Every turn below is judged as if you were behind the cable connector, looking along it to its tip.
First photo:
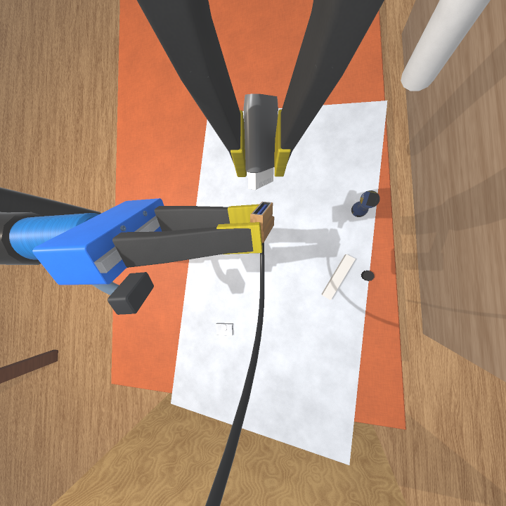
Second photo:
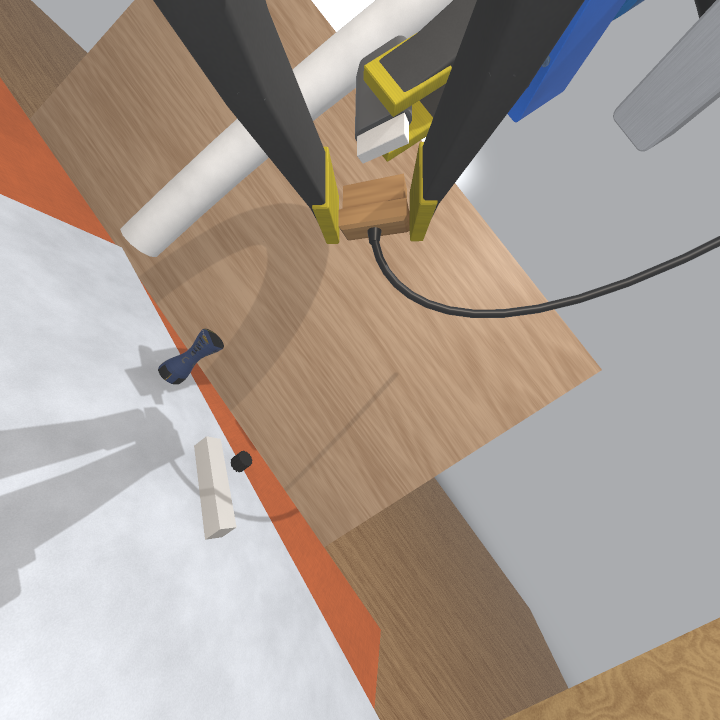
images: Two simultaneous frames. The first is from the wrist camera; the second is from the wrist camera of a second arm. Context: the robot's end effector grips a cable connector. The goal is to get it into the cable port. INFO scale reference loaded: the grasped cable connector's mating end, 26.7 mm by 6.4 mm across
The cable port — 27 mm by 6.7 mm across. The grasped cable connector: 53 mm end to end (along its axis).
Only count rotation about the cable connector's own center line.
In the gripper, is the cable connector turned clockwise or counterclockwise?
Clockwise
